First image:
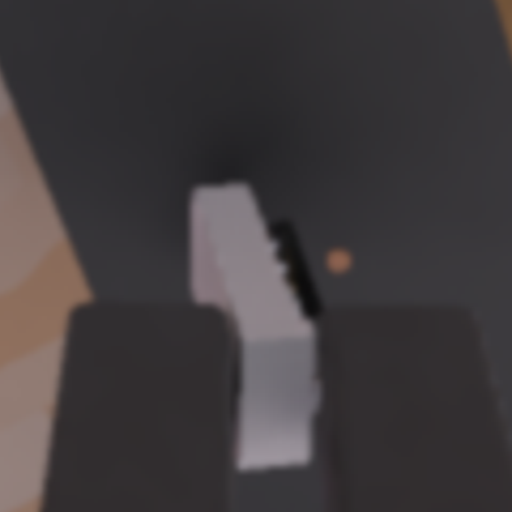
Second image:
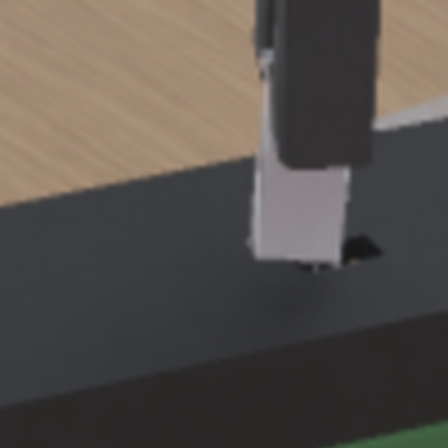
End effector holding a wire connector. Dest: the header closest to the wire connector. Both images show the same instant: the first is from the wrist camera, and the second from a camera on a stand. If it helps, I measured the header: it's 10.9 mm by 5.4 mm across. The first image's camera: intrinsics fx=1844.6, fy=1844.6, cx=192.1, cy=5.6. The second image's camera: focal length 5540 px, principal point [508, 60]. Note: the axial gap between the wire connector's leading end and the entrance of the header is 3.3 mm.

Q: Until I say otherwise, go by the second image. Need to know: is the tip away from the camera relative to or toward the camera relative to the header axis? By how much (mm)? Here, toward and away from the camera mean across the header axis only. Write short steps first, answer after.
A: The second image: tip at [294, 254], header at [335, 253]
The first image: tip at [219, 236], header at [281, 276]
Let g be the gap along the axis, d the offset away from the second image's camera, and s the offset to the right in the second image
s ≈ -4.9 mm
In the second image it looks -0.3 mm out along the axis: 0.87 g + 0.49 d = -0.3
In the first image it looks -5.3 mm across the axis (right is positive): 0.98 d - 0.22 s = -5.3
Solving: g = 3.3 mm, d = -6.5 mm
Answer: toward, 6.5 mm
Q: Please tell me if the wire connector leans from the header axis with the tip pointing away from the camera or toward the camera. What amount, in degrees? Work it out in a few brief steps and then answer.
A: Tip at [294, 254]
10 mm back along its center line: [302, 175]
If it were straight, that would be at [297, 181]
The difference has a component of 7.6 px away from the camera
At about 4.06 px/mm, that's 7.6 / 4.06 = 1.9 mm
Its rear end leans asin(1.9 / 10) = 11° that way, so its tip points toward the camera
Answer: toward, 11 degrees
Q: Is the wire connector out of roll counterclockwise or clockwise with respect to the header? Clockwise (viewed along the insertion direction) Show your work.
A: Across its tip, its midline runs from [250, 252] to [337, 256]
Matched to the header, that would run from [254, 257] to [333, 251]
So it's rolled about 20° clockwise
Answer: clockwise
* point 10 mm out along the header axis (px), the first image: [285, 331]
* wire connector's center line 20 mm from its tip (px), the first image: [264, 367]
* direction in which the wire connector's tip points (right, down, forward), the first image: [-0.17, -0.41, 0.90]
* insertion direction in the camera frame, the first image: [0.01, -0.34, 0.94]
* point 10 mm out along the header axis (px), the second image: [338, 181]
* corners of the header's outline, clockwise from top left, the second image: [284, 251], [365, 234], [385, 255], [304, 272]
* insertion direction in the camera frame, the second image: [-0.05, 0.89, 0.46]
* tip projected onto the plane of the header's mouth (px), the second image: [293, 278]
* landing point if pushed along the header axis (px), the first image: [219, 219]
